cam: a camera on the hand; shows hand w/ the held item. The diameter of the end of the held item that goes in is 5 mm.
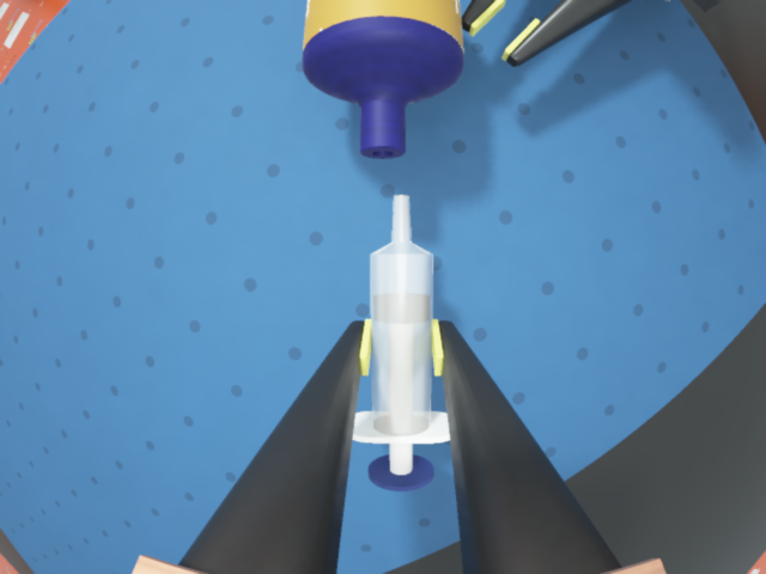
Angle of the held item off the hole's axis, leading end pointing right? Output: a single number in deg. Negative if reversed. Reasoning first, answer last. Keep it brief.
Leading end at [401, 196]
50 mm back along its center line: [401, 386]
If it were straight, that would be at [401, 386]
The difference has a component of 0.0 px right
At about 3.75 px/mm, that's 0.0 / 3.75 = 0.0 mm
Its back end leans asin(0.0 / 50) = 0° that way
=> 0

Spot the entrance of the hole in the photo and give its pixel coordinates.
[382, 153]

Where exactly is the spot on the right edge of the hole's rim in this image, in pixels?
[393, 153]

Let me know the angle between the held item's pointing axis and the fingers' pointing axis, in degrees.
69 degrees

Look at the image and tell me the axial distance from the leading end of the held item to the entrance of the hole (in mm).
11.1 mm

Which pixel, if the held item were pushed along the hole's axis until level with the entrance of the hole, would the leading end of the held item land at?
[401, 154]
